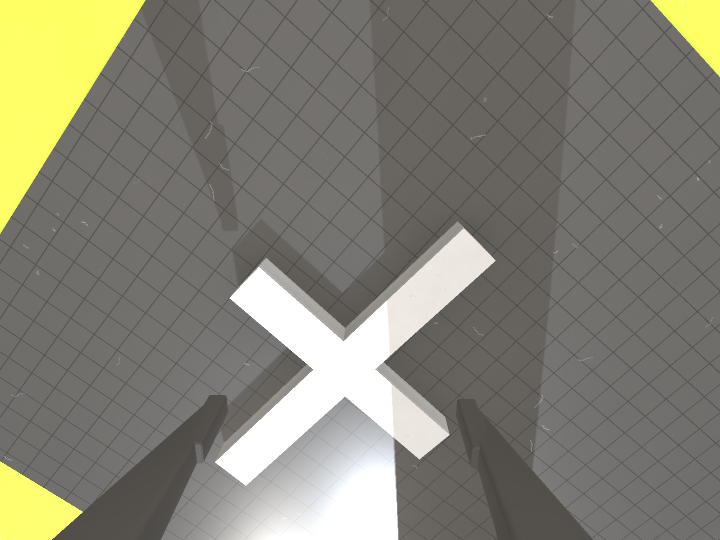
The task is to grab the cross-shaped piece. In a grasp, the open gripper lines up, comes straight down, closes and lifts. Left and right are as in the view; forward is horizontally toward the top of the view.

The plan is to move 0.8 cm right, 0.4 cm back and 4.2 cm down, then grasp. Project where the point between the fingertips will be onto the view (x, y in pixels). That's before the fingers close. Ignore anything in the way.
(362, 361)

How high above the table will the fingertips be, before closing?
0.7 cm

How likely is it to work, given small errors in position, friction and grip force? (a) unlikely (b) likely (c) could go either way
b

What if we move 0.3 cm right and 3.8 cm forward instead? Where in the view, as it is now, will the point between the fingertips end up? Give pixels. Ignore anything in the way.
(349, 314)

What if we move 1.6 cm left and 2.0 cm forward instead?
(298, 360)
